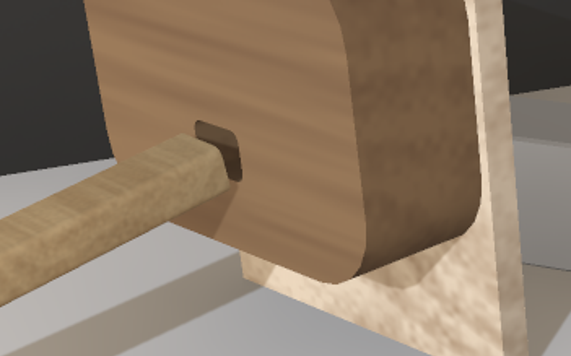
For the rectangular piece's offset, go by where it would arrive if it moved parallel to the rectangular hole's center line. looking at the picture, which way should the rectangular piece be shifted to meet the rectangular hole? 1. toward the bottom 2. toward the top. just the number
2

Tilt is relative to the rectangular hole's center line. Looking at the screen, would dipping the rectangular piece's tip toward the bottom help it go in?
Yes

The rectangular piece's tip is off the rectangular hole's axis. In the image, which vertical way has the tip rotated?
Up

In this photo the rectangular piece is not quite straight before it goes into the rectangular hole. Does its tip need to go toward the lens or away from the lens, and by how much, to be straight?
Away from the lens, 3°

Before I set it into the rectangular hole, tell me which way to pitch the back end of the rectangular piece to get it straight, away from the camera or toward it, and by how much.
Toward the camera by 3°
